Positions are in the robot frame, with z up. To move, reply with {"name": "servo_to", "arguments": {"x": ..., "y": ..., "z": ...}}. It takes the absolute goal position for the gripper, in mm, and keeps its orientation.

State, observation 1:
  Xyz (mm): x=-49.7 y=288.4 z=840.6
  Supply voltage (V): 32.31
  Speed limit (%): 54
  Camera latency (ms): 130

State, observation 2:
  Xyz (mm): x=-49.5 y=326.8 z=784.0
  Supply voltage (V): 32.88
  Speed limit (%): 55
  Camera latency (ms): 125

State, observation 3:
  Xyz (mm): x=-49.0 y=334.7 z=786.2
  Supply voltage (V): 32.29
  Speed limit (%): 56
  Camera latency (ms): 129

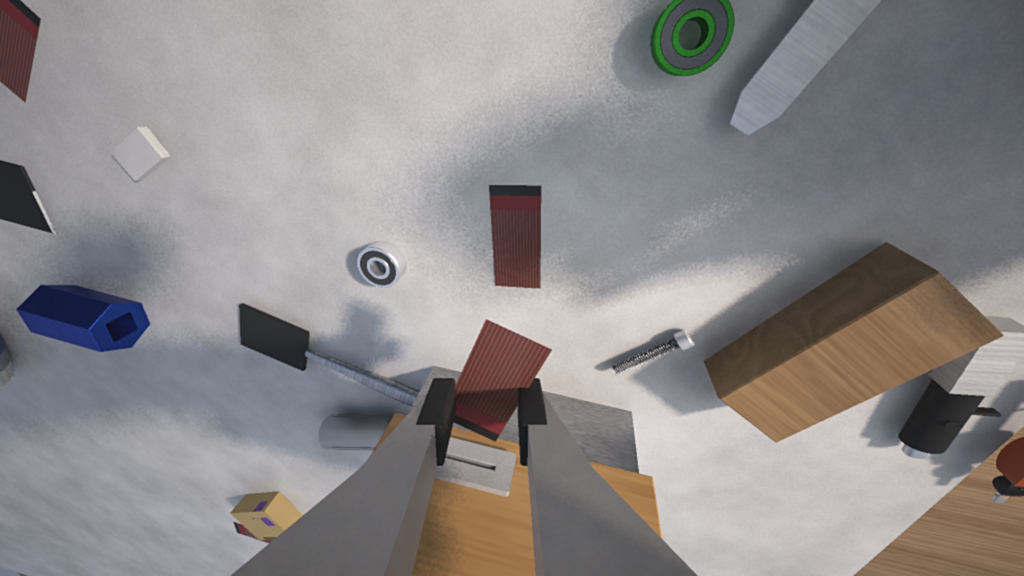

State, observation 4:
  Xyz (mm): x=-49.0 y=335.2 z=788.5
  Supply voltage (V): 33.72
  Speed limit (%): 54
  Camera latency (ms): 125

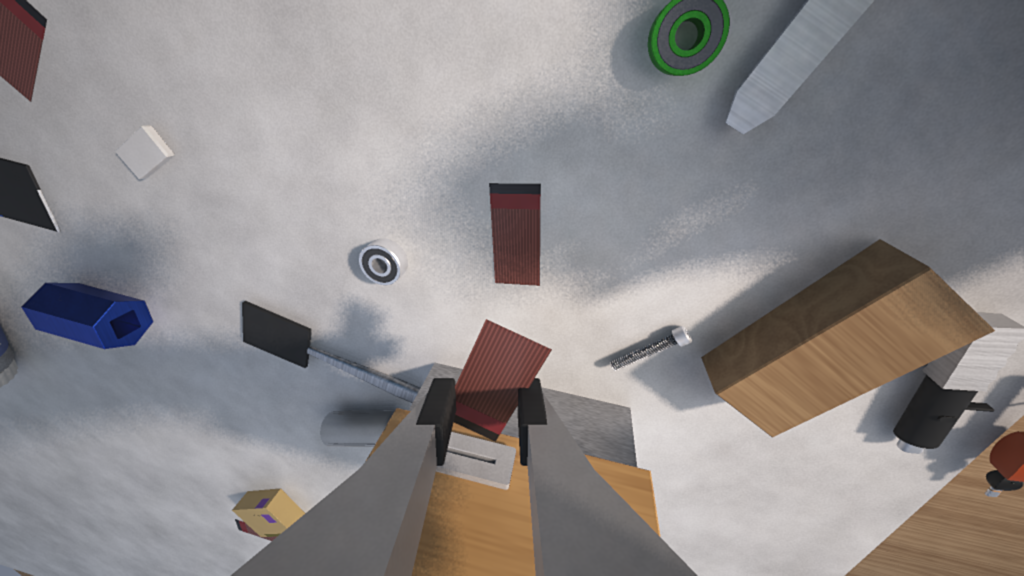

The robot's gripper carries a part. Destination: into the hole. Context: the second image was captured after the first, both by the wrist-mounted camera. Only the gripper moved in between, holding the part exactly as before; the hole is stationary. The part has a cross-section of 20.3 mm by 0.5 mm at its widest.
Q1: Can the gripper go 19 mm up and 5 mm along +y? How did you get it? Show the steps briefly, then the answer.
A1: Now at x=-49.0 y=335.2 z=788.5
Move by x=0.0 y=5.0 z=19.0
x: -49.0 + 0.0 = -49.0
y: 335.2 + 5.0 = 340.2
z: 788.5 + 19.0 = 807.5
Answer: {"name": "servo_to", "arguments": {"x": -49.0, "y": 340.2, "z": 807.5}}

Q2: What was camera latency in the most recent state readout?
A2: 125 ms

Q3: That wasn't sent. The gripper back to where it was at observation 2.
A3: {"name": "servo_to", "arguments": {"x": -49.5, "y": 326.8, "z": 784.0}}
